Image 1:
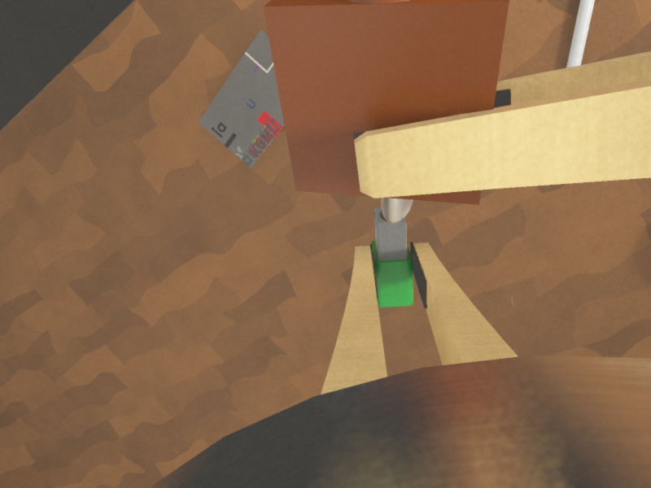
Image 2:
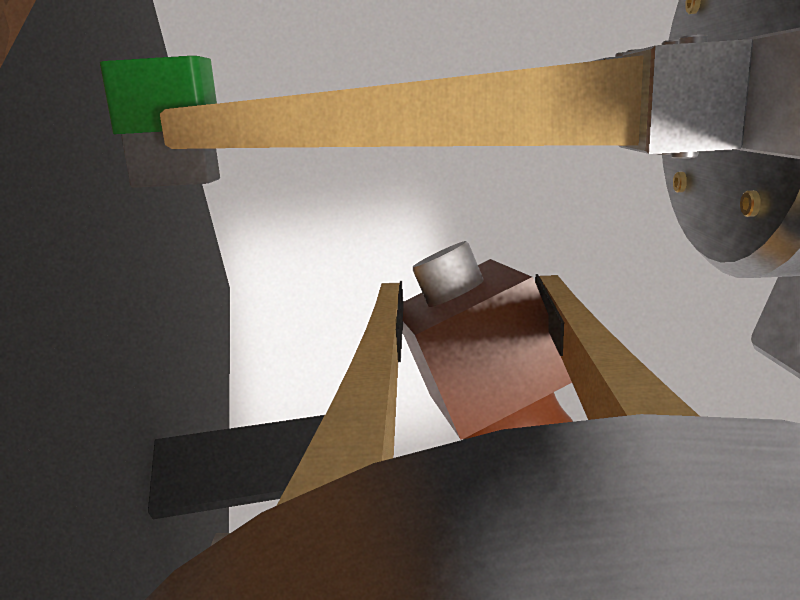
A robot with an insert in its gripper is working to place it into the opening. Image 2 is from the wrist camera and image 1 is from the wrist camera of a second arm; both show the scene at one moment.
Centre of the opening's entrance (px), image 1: (389, 214)
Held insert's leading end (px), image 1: (398, 200)
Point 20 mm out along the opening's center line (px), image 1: (387, 147)
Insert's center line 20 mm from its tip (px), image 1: (398, 94)
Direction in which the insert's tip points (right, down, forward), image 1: [0.09, 0.77, 0.63]
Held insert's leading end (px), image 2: (439, 253)
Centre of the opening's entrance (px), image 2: (176, 183)
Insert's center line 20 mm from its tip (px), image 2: (471, 328)
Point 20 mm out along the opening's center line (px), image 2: (190, 270)
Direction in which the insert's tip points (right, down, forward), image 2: [-0.40, -0.88, -0.27]
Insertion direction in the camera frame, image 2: [-0.06, -0.95, -0.30]
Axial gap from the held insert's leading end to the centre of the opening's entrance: 19.4 mm
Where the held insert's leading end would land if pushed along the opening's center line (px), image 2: (436, 168)
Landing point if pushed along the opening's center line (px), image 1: (400, 297)
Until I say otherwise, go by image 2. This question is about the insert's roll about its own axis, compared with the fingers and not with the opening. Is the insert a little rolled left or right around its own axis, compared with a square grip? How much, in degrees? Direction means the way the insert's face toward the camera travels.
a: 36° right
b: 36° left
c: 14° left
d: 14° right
d
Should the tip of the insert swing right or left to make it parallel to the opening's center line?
Right
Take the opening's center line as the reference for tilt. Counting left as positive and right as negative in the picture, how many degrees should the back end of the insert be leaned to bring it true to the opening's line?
20°
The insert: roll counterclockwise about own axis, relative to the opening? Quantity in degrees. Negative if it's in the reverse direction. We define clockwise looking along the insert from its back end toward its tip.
-14
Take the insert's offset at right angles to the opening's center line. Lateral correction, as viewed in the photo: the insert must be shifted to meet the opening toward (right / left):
Left
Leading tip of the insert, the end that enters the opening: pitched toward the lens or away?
Away
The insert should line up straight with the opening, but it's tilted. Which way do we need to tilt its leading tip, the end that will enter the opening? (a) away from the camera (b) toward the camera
b
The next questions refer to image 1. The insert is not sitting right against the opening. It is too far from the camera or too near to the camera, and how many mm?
Too near to the camera, by 57.7 mm.
